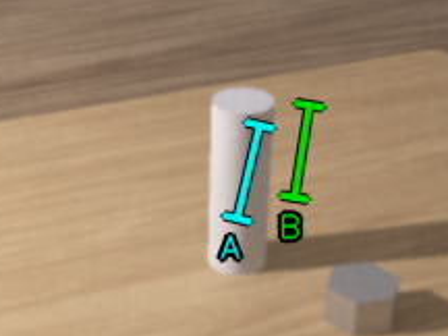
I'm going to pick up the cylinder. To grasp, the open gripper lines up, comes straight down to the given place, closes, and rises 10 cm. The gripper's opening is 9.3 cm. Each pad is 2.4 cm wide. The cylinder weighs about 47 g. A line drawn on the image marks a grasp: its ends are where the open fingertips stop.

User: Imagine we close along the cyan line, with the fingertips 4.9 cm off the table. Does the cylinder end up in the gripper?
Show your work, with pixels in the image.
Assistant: Open fingertips: [237, 218] and [259, 125]
Way in: clear.
The fingers overlap it by 3.6 cm from their tips.
Width at the pads: 2.7 cm
Once gripped, the pads press on it head-on.
Weight: about 47 g
Center of mass: [240, 183], 0.5 cm horizontally from the middle of where it's gripped
The pads can hold that.
Answer: Yes.
